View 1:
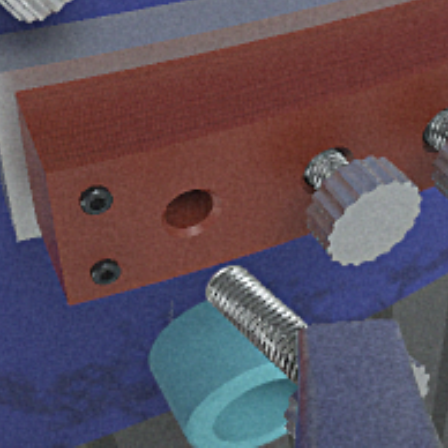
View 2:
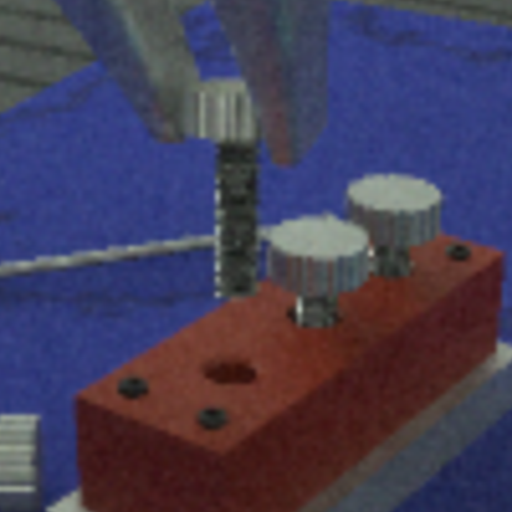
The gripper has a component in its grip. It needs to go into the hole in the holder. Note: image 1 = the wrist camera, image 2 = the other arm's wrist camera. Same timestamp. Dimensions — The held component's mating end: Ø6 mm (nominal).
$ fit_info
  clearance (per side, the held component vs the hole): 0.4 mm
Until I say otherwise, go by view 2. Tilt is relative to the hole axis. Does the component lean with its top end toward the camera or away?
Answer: away
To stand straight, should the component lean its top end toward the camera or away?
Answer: toward
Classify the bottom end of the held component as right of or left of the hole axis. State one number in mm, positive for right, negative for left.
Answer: +0.5
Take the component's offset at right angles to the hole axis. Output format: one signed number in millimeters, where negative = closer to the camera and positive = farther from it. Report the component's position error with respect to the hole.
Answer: -1.3
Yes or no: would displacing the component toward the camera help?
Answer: No
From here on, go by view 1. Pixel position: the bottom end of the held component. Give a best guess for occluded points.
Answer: [225, 283]
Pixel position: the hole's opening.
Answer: [191, 213]
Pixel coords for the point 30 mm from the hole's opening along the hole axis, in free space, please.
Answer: [303, 383]
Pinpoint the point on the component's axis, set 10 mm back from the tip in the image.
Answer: [274, 330]
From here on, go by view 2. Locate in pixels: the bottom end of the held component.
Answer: [236, 293]
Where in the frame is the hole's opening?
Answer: [232, 369]
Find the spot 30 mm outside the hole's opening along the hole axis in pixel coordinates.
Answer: [233, 161]
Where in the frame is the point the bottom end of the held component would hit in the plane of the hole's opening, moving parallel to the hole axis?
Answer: [236, 374]
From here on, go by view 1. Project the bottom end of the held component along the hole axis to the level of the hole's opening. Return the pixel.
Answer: [186, 221]
